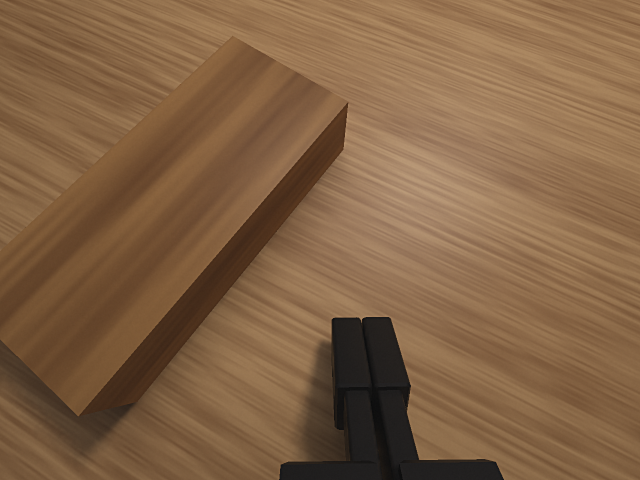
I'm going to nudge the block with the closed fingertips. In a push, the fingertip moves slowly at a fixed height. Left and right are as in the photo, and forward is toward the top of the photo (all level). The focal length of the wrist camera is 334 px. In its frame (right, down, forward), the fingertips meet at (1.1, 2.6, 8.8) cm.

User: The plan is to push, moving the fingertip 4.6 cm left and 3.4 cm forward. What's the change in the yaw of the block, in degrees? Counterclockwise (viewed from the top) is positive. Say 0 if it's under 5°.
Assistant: 0
